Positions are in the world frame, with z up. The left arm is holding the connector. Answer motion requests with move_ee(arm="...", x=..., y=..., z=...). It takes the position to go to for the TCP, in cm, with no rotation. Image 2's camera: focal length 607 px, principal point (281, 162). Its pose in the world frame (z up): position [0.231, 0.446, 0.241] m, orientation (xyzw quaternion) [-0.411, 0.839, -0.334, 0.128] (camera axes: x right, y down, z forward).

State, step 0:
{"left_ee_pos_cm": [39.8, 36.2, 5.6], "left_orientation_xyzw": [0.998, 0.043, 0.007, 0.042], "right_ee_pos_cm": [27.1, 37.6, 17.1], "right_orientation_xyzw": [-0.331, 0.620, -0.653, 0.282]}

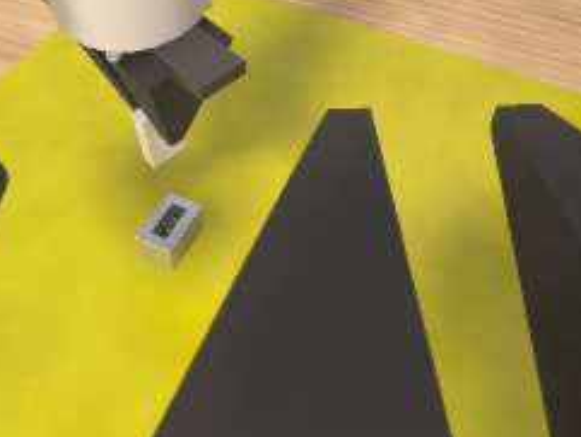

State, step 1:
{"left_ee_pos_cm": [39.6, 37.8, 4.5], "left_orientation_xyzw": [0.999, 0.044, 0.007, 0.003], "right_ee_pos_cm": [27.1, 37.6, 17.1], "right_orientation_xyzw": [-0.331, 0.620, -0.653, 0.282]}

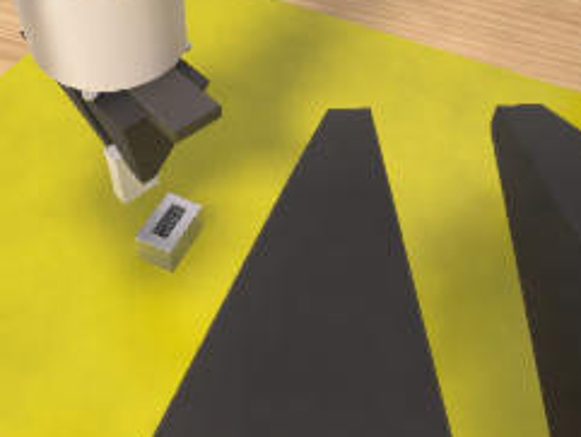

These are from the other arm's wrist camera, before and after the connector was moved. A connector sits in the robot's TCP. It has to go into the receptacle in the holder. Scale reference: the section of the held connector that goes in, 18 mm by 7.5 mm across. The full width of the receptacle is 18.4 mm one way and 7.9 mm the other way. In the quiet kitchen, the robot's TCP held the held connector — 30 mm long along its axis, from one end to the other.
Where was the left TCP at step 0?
[39.8, 36.2, 5.6]
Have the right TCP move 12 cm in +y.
move_ee(arm="right", x=27.1, y=49.6, z=17.1)
